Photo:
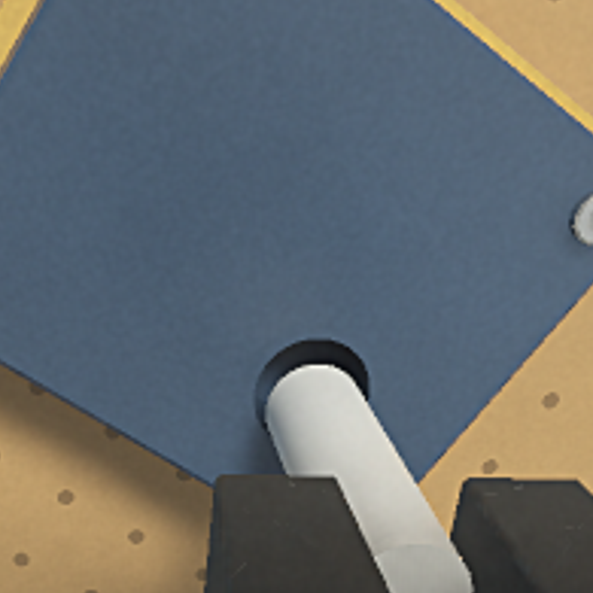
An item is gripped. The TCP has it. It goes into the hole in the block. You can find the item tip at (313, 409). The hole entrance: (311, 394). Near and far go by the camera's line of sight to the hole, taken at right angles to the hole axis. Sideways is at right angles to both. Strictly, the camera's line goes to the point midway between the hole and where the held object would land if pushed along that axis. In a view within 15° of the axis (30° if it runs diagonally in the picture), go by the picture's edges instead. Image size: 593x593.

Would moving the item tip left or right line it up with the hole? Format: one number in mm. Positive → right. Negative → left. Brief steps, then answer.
Tip at (313, 409), hole at (311, 394)
Gap along the axis ≈ 4.5 mm
Pushed straight in, it lands at (304, 392)
Its miss has a component of 5.6 px left
Scale that way ≈ 9.69 px/mm
Offset = 5.6 / 9.69 = 0.6 mm
Answer: +0.6

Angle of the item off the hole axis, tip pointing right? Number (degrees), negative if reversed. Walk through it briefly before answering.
Tip at (313, 409)
30 mm back along its center line: (389, 563)
If it were straight, that would be at (390, 563)
The difference has a component of 0.9 px left
At about 12.96 px/mm, that's 0.9 / 12.96 = 0.1 mm
Its back end leans asin(0.1 / 30) = 0° that way
Answer: 0
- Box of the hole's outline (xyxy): [253, 338, 369, 447]
